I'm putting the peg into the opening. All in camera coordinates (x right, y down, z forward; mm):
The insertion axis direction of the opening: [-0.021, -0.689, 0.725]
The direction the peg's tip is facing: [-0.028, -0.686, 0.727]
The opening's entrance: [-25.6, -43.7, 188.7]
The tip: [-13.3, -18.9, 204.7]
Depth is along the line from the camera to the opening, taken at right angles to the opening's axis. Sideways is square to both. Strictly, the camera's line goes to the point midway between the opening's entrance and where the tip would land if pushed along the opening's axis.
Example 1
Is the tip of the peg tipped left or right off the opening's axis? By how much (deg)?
0 degrees
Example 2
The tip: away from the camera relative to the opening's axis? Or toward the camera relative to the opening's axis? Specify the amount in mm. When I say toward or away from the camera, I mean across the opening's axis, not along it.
Away, 27.0 mm
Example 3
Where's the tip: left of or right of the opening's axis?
Right
